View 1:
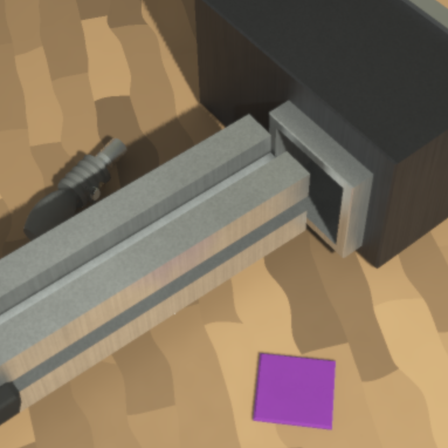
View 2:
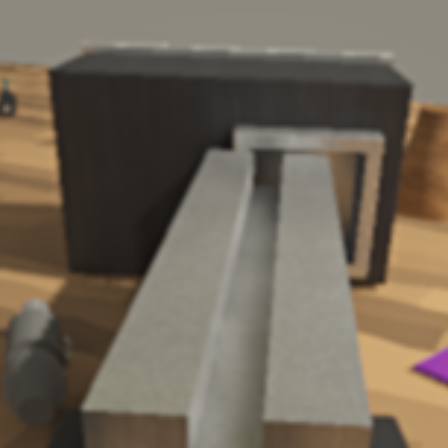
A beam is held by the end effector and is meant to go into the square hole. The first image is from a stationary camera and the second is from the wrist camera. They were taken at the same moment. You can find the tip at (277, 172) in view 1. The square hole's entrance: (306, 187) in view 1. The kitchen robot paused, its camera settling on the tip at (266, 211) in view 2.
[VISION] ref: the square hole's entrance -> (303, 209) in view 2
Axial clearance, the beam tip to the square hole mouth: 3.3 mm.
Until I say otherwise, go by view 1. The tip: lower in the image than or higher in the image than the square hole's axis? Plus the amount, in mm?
Higher, 8.8 mm

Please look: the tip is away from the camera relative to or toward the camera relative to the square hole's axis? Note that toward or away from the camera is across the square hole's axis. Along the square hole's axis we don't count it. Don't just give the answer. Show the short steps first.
View 1: tip at (277, 172), square hole at (306, 187)
View 2: tip at (266, 211), square hole at (303, 209)
Let g be the gap along the axis, d the offset away from view 1's camera, and s the offset downward in view 1
s ≈ -8.8 mm
In view 1 it looks 5.0 mm out along the axis: 0.91 g + 0.42 d + 0.01 s = 5.0
In view 2 it looks -9.9 mm across the axis (right is positive): -0.66 d + 0.75 s = -9.9
Solving: g = 3.3 mm, d = 5.0 mm
Answer: Away

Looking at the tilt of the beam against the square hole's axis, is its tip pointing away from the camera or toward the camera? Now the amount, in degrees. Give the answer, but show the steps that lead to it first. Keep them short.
Tip at (277, 172)
50 mm back along its center line: (148, 251)
If it were straight, that would be at (152, 255)
The difference has a component of 0.9 px away from the camera
At about 0.89 px/mm, that's 0.9 / 0.89 = 1.0 mm
Its rear end leans asin(1.0 / 50) = 1° that way, so its tip points toward the camera
Answer: Toward, 1 degree

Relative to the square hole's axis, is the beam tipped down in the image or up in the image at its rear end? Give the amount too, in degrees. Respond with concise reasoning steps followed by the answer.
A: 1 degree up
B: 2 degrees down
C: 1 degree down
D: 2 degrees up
Tip at (277, 172)
50 mm back along its center line: (148, 251)
If it were straight, that would be at (152, 255)
The difference has a component of 4.9 px up in the image
At about 3.28 px/mm, that's 4.9 / 3.28 = 1.5 mm
Its rear end leans asin(1.5 / 50) = 2° that way, so its tip points down in the image
Answer: D
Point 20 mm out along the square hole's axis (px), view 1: (257, 219)
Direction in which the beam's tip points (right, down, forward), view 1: [0.83, -0.49, 0.28]
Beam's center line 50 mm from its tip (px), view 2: (256, 282)
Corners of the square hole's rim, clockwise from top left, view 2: (248, 147), (367, 152), (354, 265), (245, 261)
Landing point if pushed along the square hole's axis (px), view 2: (266, 207)
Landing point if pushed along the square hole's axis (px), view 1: (285, 167)
